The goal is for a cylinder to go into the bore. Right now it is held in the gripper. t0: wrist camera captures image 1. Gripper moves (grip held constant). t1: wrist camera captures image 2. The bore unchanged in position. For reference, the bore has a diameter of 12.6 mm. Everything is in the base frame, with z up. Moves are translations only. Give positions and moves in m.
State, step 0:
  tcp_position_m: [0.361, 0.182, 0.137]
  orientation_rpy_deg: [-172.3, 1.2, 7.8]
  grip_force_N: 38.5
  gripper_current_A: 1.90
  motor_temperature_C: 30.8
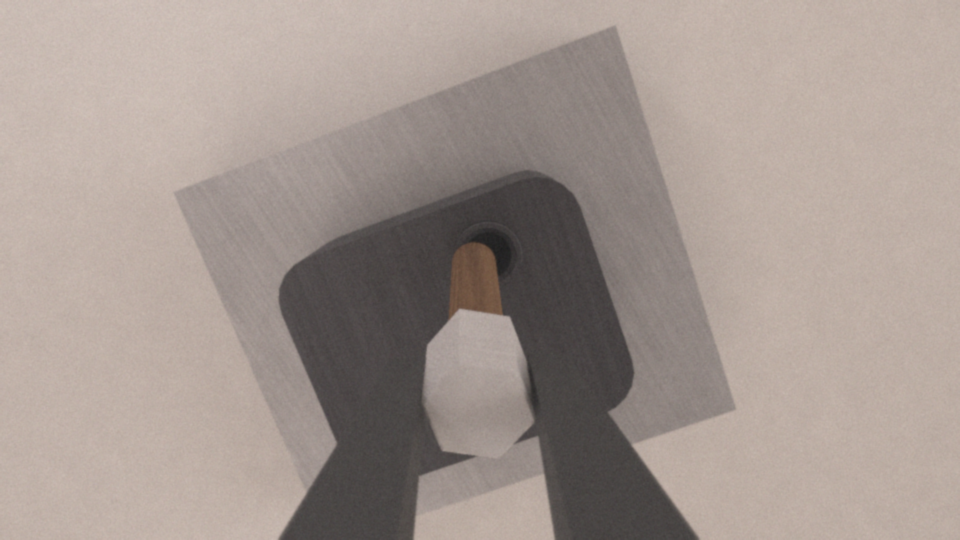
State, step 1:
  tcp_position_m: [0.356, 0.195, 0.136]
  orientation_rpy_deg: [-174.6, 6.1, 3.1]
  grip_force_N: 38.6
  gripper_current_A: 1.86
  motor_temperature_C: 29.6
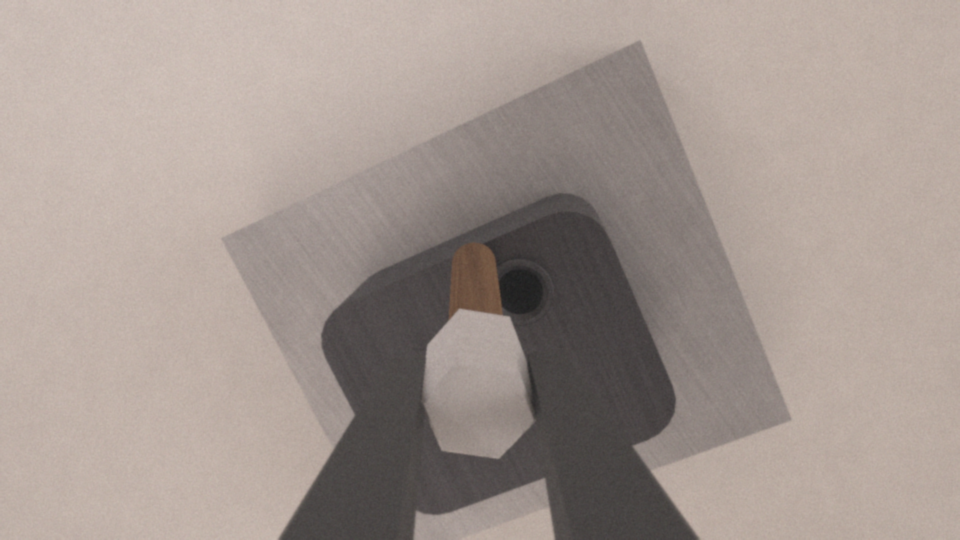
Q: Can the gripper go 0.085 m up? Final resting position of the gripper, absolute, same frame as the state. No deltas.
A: [0.356, 0.195, 0.221]

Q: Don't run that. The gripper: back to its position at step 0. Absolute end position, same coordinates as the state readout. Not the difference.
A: [0.361, 0.182, 0.137]
